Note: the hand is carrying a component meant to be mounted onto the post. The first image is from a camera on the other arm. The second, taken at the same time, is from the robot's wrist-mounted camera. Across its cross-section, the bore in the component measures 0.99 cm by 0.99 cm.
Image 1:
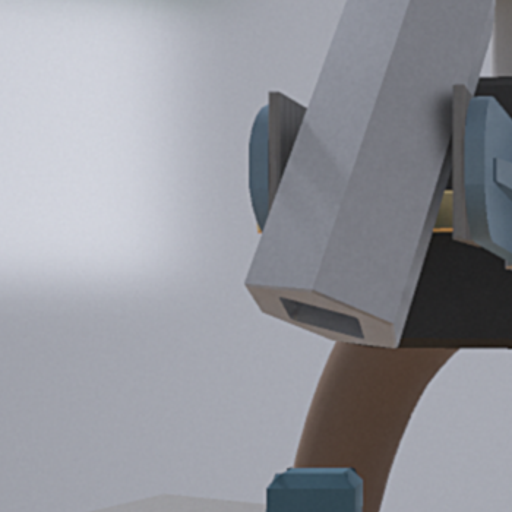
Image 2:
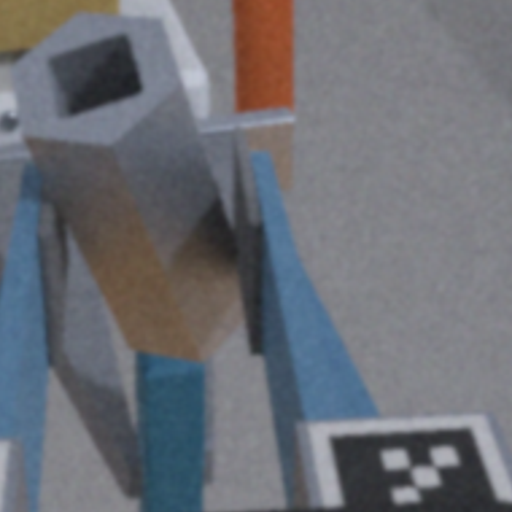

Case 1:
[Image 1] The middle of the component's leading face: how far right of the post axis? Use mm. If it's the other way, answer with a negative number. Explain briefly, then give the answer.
Leading end at x=323, y=318, post at x=316, y=470
Gap along the axis ≈ 17.6 mm
Pushed straight on, it lands at x=321, y=463
Its miss has a component of 4.7 px right
Scale that way ≈ 8.71 px/mm
Offset = 4.7 / 8.71 = 0.5 mm
Answer: 0.5
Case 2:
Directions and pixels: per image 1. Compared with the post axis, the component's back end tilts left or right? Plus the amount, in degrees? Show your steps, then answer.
Leading end at x=323, y=318
30 mm back along its center line: x=392, y=108
If it were straight, that would be at x=325, y=79
The difference has a component of 68.6 px right
At about 7.83 px/mm, that's 68.6 / 7.83 = 8.8 mm
Its back end leans asin(8.8 / 30) = 17° that way, so its leading end points left
Answer: Right, 17°
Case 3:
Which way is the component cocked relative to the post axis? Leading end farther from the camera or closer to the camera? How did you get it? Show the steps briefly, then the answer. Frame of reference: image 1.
If it were straight, the component would be seen about 94° from end-on
It's seen about 104° from end-on
Its back end leans 104 - 94 = 10° farther from the camera, so its leading end points closer to the camera
Answer: Closer
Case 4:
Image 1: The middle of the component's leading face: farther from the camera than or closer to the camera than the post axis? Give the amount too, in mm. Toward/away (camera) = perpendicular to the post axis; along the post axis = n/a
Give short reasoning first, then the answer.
Image 1: leading end at x=323, y=318, post at x=316, y=470
Image 2: leading end at x=185, y=297, post at x=168, y=344
Let g be the gap along the axis, d the offset away from image 1's camera, and s the offset to the right in image 1
s ≈ 0.5 mm
In image 1 it looks 18.3 mm out along the axis: 1.0 g + 0.09 d = 18.3
In image 2 it looks 6.3 mm out along the axis: 0.7 g - 0.67 d - 0.24 s = 6.3
Solving: g = 17.5 mm, d = 8.7 mm
Answer: Farther, 8.7 mm
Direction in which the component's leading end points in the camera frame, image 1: [-0.27, 0.92, -0.29]
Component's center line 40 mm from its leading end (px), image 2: x=112, y=119
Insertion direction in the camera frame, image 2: [0.00, 0.87, 0.50]
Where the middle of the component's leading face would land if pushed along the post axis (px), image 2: x=185, y=386
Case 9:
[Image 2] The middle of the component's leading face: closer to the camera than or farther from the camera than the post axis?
Closer
